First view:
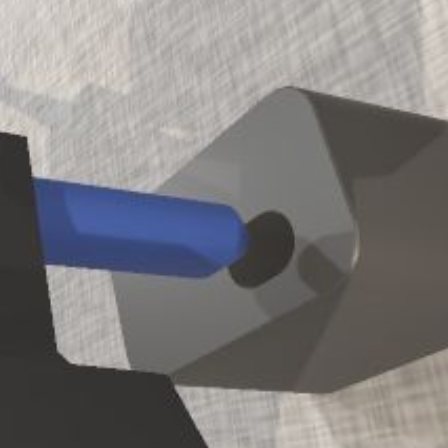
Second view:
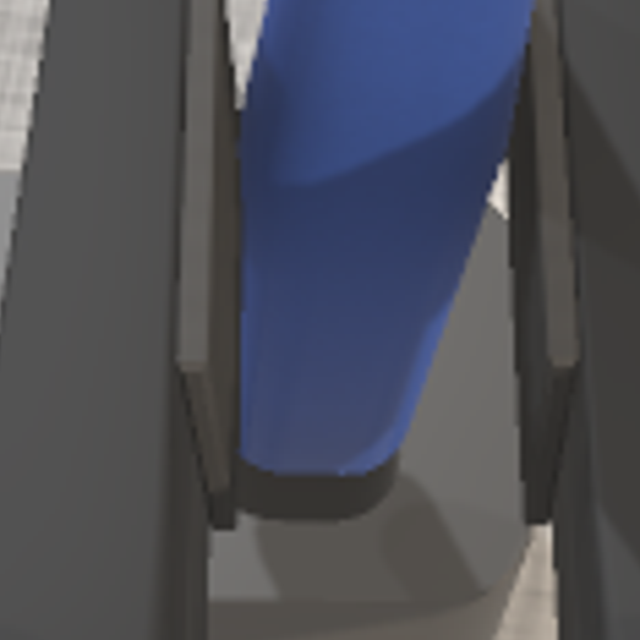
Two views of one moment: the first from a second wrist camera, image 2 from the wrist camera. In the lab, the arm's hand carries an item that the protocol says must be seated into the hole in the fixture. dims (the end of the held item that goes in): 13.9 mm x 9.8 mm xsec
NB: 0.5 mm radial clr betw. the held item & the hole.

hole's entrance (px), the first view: (258,250)
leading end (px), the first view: (229,244)
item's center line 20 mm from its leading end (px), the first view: (126,232)
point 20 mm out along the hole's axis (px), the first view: (155,236)
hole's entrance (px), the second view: (303,452)
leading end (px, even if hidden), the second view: (312,424)
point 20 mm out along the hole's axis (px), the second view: (307,356)
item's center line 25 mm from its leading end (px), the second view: (336,306)
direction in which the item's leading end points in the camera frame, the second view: [-0.09, 0.40, 0.91]
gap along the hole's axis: 6.3 mm
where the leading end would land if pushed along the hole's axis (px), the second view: (310,452)
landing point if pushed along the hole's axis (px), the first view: (261,248)
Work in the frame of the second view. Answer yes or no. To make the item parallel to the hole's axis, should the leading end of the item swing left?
no
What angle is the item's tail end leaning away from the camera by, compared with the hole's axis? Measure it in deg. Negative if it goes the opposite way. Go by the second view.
-2.3
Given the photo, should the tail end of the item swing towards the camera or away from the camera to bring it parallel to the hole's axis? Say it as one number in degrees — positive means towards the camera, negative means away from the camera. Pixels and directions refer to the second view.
-2.3
